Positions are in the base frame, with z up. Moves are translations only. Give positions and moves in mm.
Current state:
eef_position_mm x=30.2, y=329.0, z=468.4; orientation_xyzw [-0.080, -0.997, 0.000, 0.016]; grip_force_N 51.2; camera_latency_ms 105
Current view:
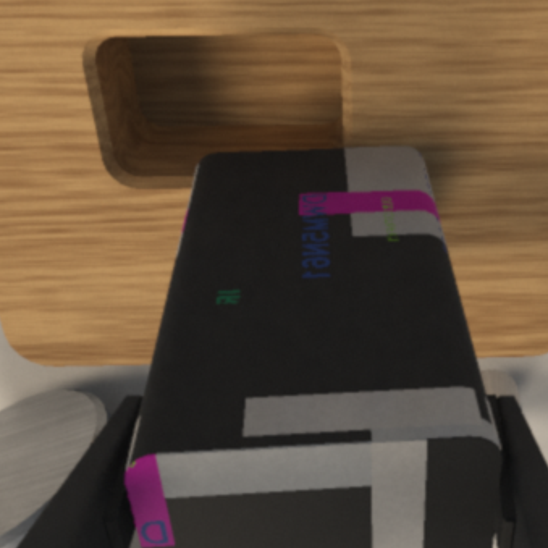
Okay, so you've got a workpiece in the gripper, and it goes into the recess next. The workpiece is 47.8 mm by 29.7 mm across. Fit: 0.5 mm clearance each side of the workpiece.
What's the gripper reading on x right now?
30.2 mm

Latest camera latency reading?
105 ms

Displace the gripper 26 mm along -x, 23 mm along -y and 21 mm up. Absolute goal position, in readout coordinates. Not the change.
x=4.2, y=306.0, z=489.4
